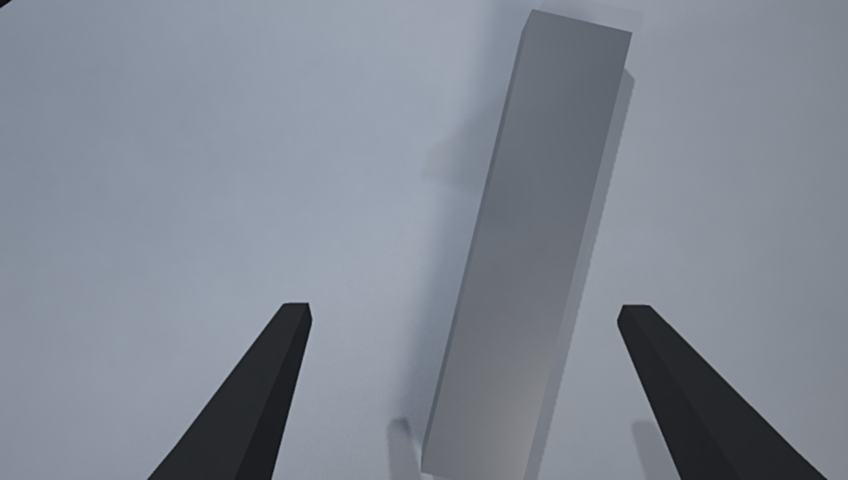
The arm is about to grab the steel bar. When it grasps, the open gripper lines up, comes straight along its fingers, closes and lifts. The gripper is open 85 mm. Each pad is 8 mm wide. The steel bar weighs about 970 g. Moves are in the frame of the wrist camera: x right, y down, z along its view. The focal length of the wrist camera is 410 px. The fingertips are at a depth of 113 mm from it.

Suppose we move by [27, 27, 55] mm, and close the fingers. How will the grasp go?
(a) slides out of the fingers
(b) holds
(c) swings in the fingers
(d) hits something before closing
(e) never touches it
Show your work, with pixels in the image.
Open fingertips: [412, 353] and [620, 354]
Their height above the table: 6 mm
Way in: clear.
The fingers overlap it by 16 mm from their tips.
Width at the pads: 41 mm
Once gripped, the pads press on it about 10° from head-on.
Weight: about 970 g
Center of mass: [520, 253]
That's more twist than the pads can resist.
Answer: c

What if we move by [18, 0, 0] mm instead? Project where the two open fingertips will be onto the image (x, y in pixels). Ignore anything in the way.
[375, 310] and [685, 312]

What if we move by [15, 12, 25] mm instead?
[376, 333] and [630, 334]

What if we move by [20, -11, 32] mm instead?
[391, 264] and [631, 265]

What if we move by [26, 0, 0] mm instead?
[404, 310] and [714, 312]

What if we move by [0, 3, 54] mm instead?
[347, 296] and [556, 297]

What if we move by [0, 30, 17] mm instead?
[325, 394] and [593, 396]
